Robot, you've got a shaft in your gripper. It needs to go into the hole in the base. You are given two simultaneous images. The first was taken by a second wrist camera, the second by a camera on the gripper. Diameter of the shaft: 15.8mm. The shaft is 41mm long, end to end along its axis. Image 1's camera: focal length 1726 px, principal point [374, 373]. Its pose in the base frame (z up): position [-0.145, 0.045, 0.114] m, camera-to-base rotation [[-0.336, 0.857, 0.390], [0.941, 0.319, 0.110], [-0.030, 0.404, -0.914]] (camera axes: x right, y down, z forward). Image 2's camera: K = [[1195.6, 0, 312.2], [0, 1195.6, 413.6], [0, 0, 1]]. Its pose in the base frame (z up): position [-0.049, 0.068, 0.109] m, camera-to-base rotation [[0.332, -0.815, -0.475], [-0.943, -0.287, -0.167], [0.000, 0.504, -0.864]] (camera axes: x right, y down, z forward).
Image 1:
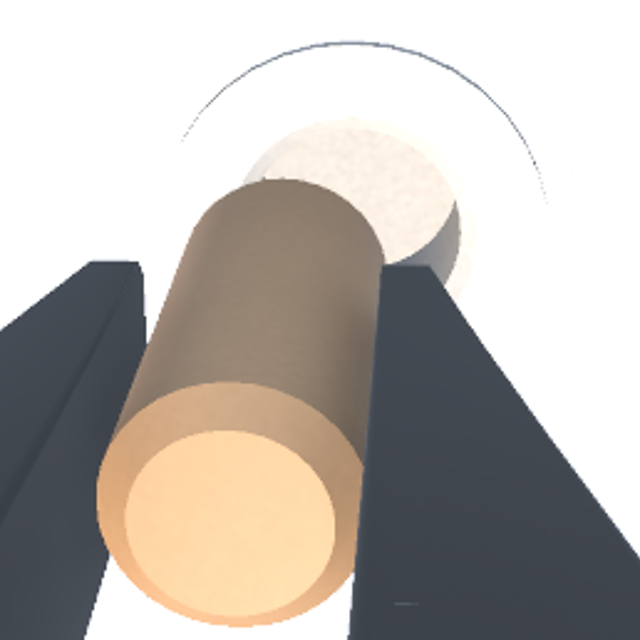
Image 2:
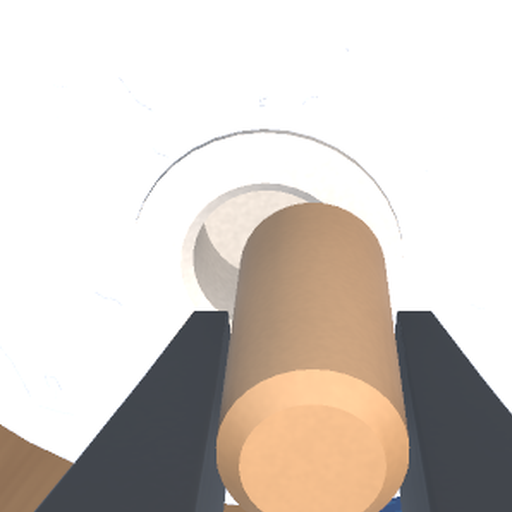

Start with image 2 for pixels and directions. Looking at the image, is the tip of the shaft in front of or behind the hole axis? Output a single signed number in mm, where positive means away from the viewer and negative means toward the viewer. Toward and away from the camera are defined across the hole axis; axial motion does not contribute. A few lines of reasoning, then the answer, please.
Image 2: tip at [312, 264], hole at [267, 266]
Image 1: tip at [286, 268], hole at [353, 238]
Let g be the gap along the axis, d the offset away from image 2's camera, and s the offset to the right in image 2
s ≈ 5.0 mm
In image 2 it looks -0.6 mm out along the axis: 0.4 g + 0.92 d - 0.04 s = -0.6
In image 1 it looks 3.0 mm out along the axis: 0.33 g - 0.94 d + 0.07 s = 3.0
Solving: g = 3.0 mm, d = -1.8 mm
=> -1.8
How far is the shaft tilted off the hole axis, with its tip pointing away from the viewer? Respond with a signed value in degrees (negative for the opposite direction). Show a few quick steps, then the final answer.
Tip at [312, 264]
30 mm back along its center line: [312, 399]
If it were straight, that would be at [312, 399]
The difference has a component of 0.0 px toward the viewer
At about 9.88 px/mm, that's 0.0 / 9.88 = 0.0 mm
Its back end leans asin(0.0 / 30) = 0° that way
=> 0
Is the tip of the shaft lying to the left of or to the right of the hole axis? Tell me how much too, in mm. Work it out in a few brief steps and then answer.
Tip at [312, 264], hole at [267, 266]
Gap along the axis ≈ 3.0 mm
Pushed straight in, it lands at [312, 253]
Its miss has a component of 44.6 px to the right
Scale that way ≈ 8.91 px/mm
Offset = 44.6 / 8.91 = 5.0 mm
=> right, 5.0 mm
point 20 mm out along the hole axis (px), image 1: [341, 335]
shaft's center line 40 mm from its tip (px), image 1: [232, 515]
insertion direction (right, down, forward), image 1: [0.03, -0.40, 0.91]
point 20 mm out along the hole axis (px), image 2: [260, 347]
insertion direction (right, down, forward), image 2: [0.00, -0.50, 0.86]
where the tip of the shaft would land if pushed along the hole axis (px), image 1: [289, 255]
